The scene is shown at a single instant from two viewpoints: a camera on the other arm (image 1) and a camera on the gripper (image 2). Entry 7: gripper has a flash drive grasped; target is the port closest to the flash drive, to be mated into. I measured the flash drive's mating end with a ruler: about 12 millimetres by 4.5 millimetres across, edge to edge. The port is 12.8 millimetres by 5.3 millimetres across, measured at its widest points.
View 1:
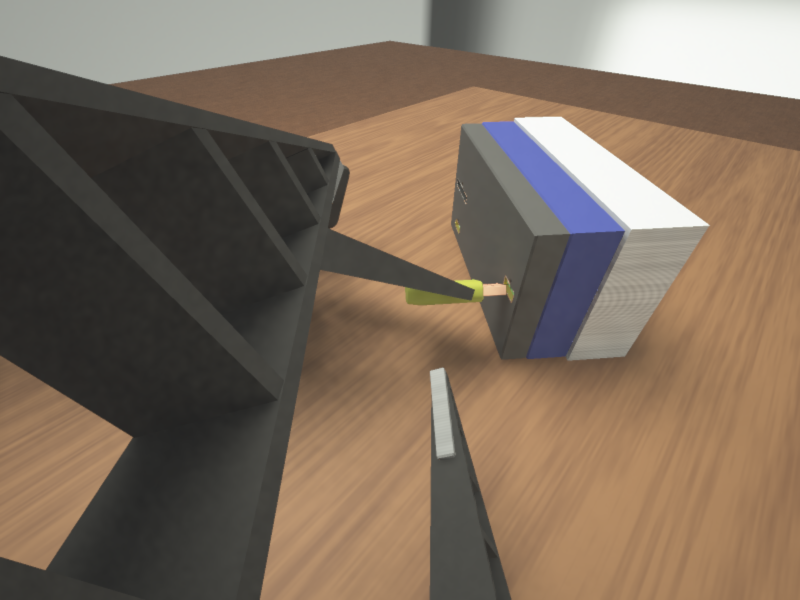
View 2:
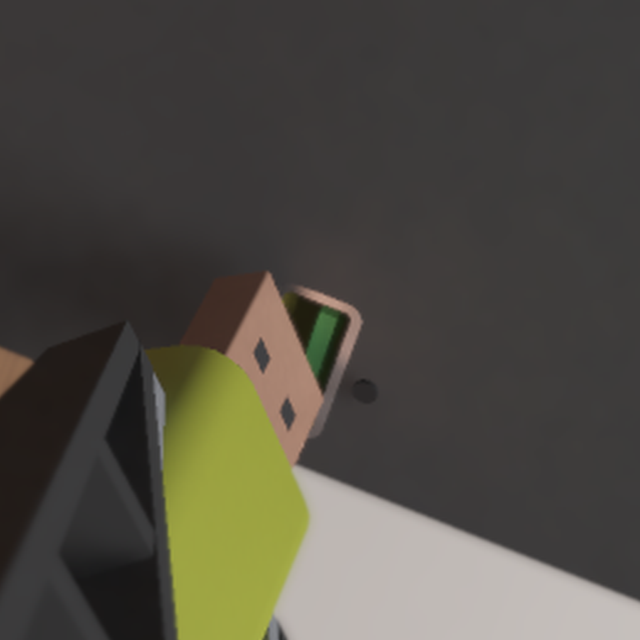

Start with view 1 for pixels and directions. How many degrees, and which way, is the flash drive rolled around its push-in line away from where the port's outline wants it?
35° counterclockwise.

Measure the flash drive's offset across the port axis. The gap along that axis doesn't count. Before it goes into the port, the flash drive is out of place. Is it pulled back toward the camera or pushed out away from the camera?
Pushed out

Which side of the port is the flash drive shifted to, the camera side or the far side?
The far side, 3.8 mm.
